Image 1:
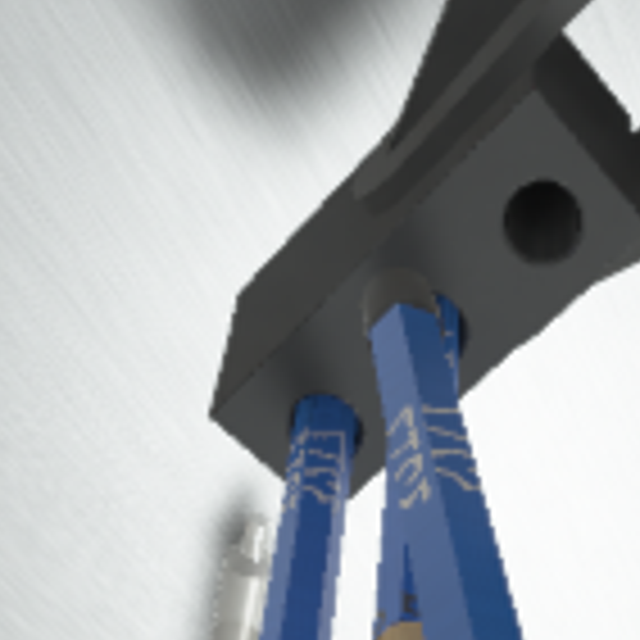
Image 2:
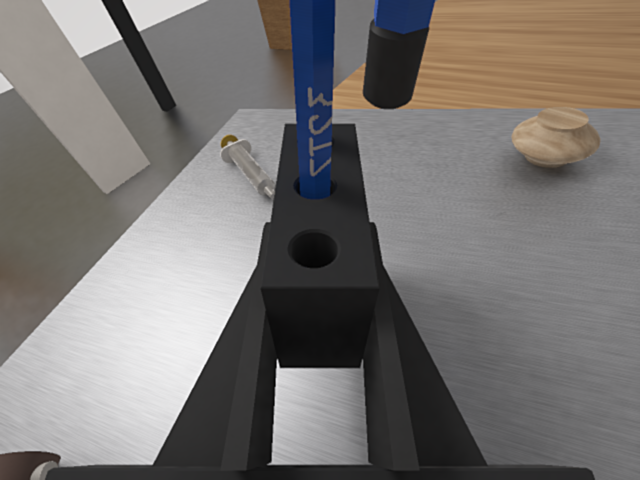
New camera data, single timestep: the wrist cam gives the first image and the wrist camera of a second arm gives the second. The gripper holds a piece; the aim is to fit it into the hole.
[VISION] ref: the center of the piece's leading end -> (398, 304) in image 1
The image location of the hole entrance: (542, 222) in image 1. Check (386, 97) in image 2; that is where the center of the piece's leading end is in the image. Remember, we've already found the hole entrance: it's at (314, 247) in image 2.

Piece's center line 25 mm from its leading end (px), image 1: (414, 374)
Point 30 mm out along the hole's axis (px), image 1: (549, 314)
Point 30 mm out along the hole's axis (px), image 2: (312, 134)
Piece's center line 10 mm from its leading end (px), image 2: (395, 45)
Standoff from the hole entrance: 30 mm
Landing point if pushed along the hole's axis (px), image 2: (369, 209)
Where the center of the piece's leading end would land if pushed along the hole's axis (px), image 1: (406, 211)
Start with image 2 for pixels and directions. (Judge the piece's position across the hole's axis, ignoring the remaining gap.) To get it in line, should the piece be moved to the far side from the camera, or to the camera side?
To the camera side, 15 mm.
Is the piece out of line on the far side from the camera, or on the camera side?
On the far side from the camera, 15 mm.
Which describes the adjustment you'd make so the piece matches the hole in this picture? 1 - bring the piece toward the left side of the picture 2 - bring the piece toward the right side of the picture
1
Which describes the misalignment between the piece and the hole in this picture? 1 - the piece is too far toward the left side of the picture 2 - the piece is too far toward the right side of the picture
2
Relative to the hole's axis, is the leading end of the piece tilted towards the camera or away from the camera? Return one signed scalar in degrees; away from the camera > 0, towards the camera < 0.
9
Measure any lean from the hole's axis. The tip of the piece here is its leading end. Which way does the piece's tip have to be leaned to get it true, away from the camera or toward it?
Toward
